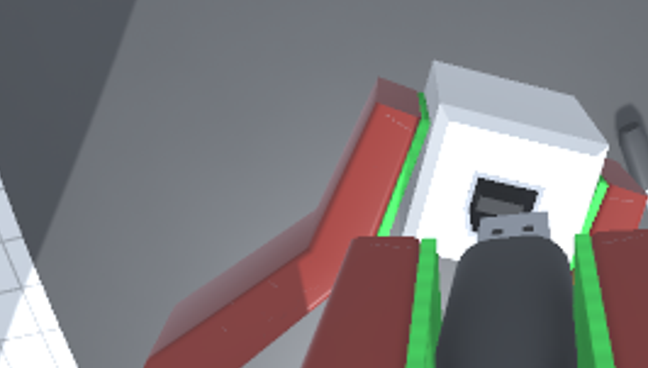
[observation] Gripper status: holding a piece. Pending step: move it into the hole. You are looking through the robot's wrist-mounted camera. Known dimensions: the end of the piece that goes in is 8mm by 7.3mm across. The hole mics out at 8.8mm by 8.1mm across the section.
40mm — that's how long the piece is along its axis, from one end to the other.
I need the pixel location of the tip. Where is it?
(518, 241)

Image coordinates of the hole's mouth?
(500, 210)

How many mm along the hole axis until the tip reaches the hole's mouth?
18 mm

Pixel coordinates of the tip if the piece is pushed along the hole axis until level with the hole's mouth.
(502, 190)

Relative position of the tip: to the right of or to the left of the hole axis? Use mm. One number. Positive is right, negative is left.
1

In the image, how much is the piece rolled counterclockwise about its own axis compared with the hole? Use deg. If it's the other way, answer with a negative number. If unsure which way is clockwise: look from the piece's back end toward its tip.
23.8

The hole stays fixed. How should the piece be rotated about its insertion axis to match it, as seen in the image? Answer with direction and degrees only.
clockwise 23.8 degrees

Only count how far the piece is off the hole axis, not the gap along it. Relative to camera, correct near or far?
Far

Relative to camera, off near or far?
Near

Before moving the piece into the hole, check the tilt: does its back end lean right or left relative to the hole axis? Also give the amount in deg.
7.9 degrees left

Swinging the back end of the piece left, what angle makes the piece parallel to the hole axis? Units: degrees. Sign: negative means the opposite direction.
-7.9

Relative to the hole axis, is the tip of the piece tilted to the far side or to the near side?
far side
